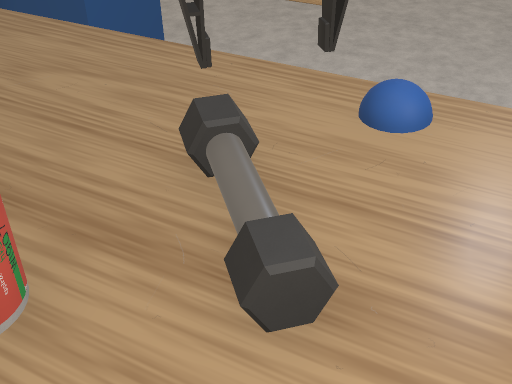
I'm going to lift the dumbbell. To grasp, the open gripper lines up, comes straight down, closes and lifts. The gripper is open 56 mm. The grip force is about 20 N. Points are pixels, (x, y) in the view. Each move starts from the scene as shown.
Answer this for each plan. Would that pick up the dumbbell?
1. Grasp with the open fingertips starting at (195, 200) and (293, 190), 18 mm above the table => Yes.
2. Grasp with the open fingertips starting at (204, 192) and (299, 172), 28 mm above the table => No.
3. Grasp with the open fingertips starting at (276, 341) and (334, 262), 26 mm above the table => No.
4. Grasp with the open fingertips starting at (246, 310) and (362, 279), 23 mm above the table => No.
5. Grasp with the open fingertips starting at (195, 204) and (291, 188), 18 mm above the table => Yes.
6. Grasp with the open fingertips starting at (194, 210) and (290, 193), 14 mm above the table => Yes.
